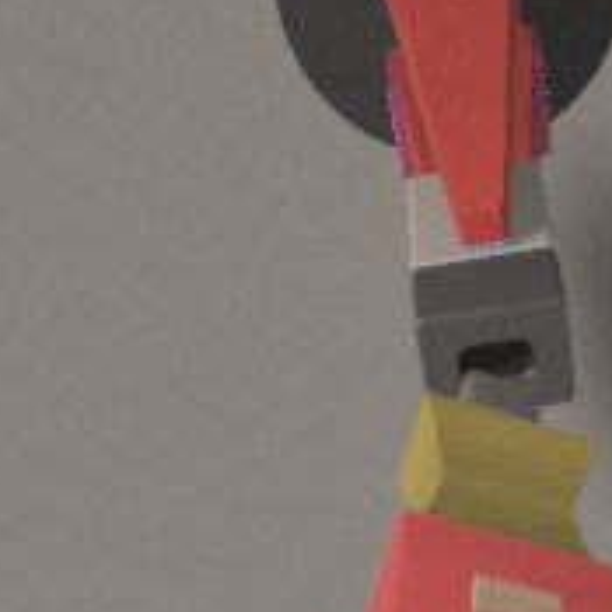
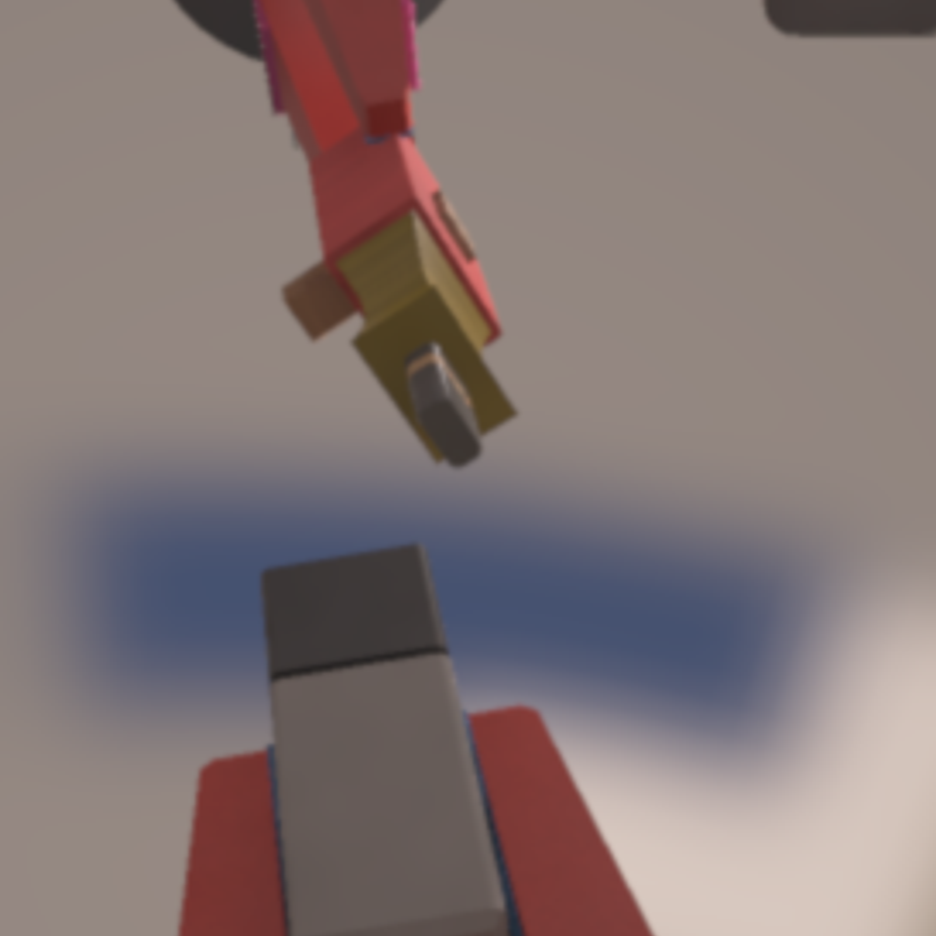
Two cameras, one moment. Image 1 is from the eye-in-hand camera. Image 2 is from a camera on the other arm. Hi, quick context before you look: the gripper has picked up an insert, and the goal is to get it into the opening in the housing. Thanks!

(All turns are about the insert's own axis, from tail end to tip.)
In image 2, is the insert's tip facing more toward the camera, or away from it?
toward
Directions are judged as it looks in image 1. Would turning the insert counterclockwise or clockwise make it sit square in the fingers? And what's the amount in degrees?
counterclockwise, 25°
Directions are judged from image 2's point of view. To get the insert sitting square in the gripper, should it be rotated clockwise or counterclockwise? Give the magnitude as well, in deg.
clockwise, 25°
